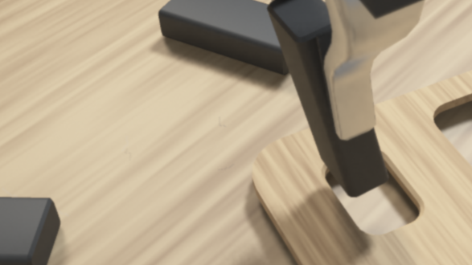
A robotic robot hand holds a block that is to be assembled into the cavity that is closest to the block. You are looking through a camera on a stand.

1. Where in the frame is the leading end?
(354, 168)

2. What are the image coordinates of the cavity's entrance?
(371, 189)

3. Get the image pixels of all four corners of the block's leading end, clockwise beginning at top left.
(322, 157), (354, 140), (387, 181), (353, 199)

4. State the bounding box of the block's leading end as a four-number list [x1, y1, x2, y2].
[322, 140, 387, 199]

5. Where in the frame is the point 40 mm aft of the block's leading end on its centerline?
(313, 45)

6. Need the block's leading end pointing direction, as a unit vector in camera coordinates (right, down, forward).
[0.26, 0.74, 0.62]

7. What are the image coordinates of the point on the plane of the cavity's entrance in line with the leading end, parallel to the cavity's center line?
(353, 195)

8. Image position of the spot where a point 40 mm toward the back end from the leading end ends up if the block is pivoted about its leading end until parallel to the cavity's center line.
(358, 48)

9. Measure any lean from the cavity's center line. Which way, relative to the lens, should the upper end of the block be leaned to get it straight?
Toward the lens

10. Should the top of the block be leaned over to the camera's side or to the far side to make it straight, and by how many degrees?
To the camera's side, 4 degrees.

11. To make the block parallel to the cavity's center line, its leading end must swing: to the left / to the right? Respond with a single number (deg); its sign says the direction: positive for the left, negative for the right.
15

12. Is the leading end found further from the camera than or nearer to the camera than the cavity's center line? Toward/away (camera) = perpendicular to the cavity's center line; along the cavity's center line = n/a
Nearer

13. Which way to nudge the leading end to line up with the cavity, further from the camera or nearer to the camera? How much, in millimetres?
Further, 2.6 mm

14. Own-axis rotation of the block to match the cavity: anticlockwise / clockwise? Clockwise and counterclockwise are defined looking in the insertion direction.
Anticlockwise

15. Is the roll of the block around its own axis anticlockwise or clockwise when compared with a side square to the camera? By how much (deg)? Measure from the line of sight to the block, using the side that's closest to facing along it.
Anticlockwise, 13°
